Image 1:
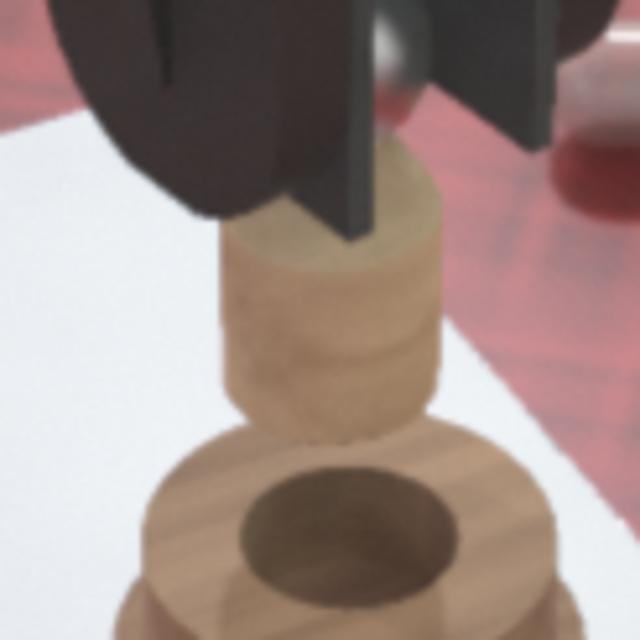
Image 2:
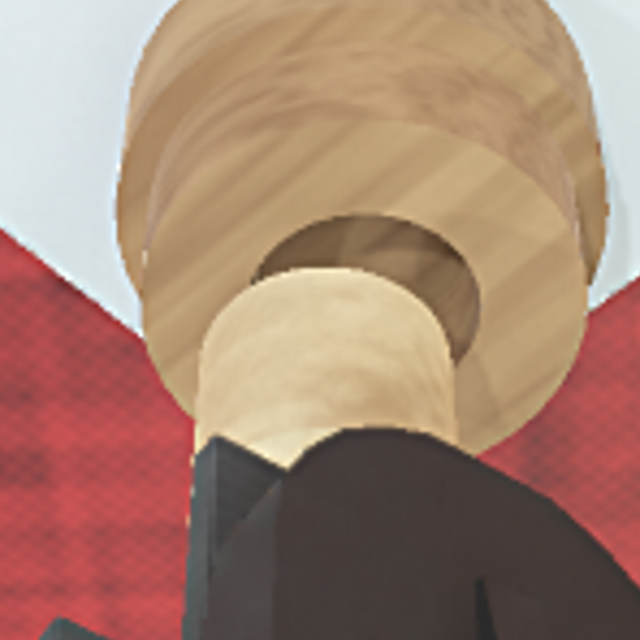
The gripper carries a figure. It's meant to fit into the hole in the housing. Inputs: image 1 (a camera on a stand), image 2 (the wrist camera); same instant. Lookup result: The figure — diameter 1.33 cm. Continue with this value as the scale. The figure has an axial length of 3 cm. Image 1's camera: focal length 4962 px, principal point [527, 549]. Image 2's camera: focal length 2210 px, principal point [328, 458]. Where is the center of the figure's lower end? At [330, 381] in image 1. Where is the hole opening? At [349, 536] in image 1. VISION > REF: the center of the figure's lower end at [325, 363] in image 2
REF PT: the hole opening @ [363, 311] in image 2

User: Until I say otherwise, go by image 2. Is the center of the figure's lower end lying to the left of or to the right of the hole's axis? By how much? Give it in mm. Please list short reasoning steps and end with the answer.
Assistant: Leading end at [325, 363], hole at [363, 311]
Gap along the axis ≈ 9.0 mm
Pushed straight in, it lands at [325, 264]
Its miss has a component of 37.1 px left
Scale that way ≈ 17.68 px/mm
Offset = 37.1 / 17.68 = 2.1 mm
=> left, 2.1 mm
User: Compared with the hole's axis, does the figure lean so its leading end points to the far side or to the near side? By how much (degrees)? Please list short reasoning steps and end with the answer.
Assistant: Leading end at [325, 363]
10 mm back along its center line: [325, 488]
If it were straight, that would be at [325, 488]
The difference has a component of 0.0 px to the far side
At about 15.13 px/mm, that's 0.0 / 15.13 = 0.0 mm
Its rear end leans asin(0.0 / 10) = 0° that way
=> 0 deg
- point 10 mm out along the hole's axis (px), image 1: [349, 407]
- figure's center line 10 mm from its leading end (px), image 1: [330, 247]
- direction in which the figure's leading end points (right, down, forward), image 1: [-0.02, 0.76, 0.65]
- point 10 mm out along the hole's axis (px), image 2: [365, 423]
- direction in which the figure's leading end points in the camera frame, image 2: [0.00, -0.65, 0.76]
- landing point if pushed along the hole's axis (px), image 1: [331, 496]
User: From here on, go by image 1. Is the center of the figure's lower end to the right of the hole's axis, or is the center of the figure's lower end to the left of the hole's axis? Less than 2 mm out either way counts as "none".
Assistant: none
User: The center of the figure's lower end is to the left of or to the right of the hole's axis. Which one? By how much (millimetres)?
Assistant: left, 1.1 mm
